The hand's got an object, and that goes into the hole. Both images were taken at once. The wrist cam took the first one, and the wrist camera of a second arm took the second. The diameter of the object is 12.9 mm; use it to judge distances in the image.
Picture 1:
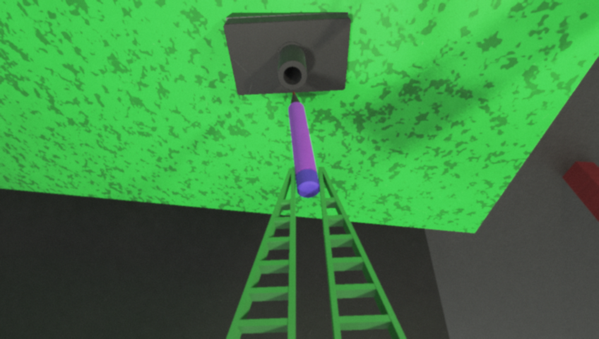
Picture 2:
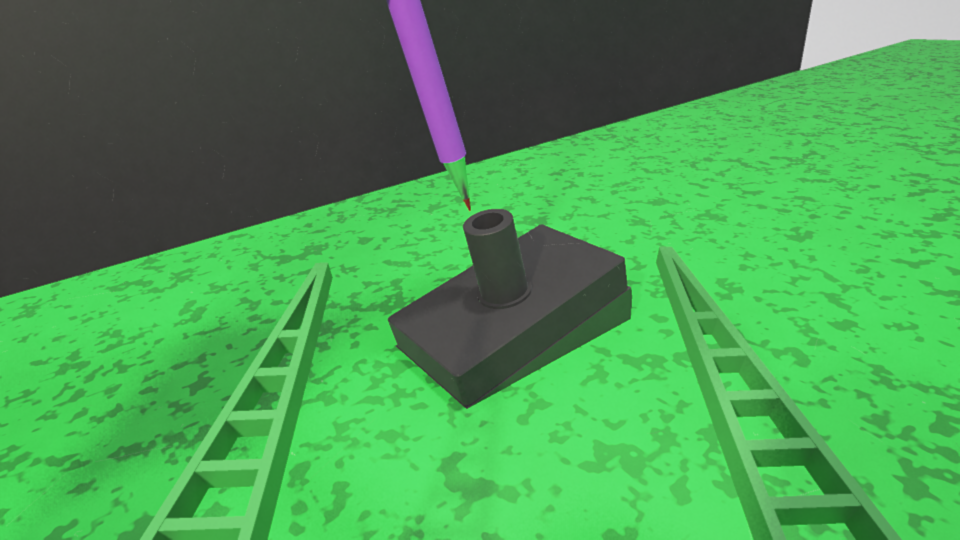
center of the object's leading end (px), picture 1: (293, 92)
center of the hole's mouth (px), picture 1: (292, 75)
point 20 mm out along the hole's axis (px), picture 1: (292, 86)
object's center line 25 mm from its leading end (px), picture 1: (295, 106)
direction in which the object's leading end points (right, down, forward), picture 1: [-0.09, -0.68, 0.73]
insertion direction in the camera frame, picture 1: [-0.04, -0.68, 0.73]
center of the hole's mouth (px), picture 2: (487, 220)
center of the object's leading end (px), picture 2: (470, 210)
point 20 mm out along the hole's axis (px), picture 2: (478, 184)
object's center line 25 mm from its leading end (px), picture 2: (455, 166)
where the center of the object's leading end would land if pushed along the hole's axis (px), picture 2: (470, 213)
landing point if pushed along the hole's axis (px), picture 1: (293, 91)

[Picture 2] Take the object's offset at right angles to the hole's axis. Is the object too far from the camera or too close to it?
Too far from the camera, by 11.8 mm.

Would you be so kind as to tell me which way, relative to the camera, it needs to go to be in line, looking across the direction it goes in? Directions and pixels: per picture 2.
Toward the camera

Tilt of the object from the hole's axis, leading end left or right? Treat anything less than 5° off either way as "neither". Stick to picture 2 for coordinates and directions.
neither

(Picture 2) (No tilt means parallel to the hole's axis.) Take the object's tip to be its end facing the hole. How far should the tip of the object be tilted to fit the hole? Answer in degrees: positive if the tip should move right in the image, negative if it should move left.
-3°

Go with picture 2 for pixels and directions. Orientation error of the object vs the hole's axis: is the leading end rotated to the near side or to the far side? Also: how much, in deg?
far side, 2°

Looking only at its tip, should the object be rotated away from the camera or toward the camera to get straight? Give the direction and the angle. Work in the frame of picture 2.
Toward the camera, 2°

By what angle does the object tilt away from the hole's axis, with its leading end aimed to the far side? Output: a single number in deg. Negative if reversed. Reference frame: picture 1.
0
